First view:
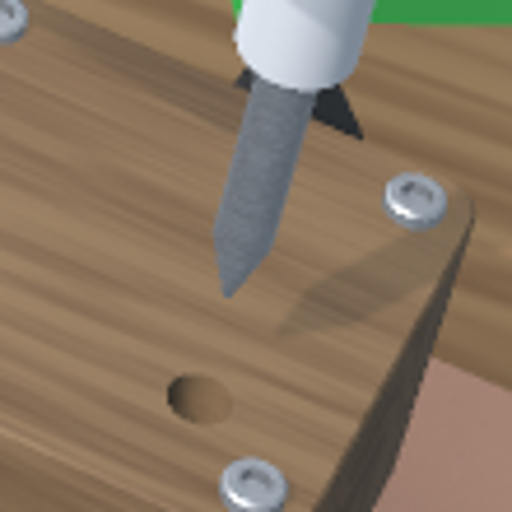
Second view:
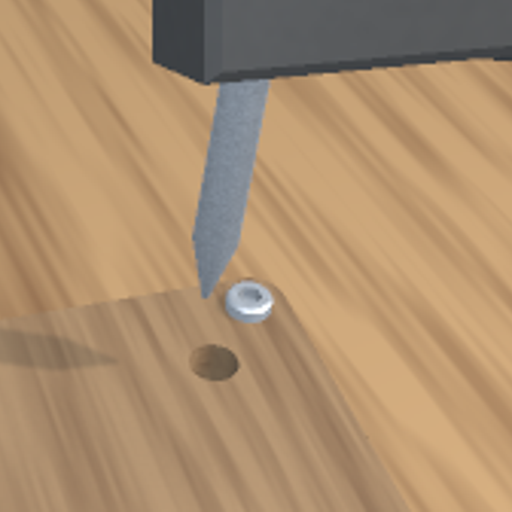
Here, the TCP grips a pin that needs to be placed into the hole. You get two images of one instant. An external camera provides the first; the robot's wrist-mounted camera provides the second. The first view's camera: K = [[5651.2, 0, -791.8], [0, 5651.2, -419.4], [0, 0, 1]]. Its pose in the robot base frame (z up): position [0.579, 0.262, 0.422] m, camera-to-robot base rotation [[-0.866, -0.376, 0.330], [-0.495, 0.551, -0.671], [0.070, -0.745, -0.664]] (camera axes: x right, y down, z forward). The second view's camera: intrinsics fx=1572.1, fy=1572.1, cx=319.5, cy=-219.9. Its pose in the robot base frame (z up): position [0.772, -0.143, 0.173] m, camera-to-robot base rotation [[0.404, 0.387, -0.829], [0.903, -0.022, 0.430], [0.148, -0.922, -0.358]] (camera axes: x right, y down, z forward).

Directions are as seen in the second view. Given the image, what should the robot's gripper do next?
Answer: Shift the pin 2.1 mm right and 1.9 mm away from the camera. Then slide it straight in.
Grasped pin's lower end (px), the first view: [226, 295]
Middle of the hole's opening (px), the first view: [200, 399]
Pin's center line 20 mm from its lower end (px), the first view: [268, 144]
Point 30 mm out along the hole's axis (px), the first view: [266, 170]
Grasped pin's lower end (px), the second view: [205, 296]
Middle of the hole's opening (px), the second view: [213, 362]
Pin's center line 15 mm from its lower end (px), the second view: [225, 186]
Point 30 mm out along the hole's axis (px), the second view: [247, 147]
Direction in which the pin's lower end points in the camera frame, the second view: [-0.18, 0.92, 0.34]
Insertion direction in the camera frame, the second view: [-0.15, 0.92, 0.36]
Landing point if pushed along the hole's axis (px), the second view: [193, 371]
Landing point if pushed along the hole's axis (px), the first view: [203, 375]
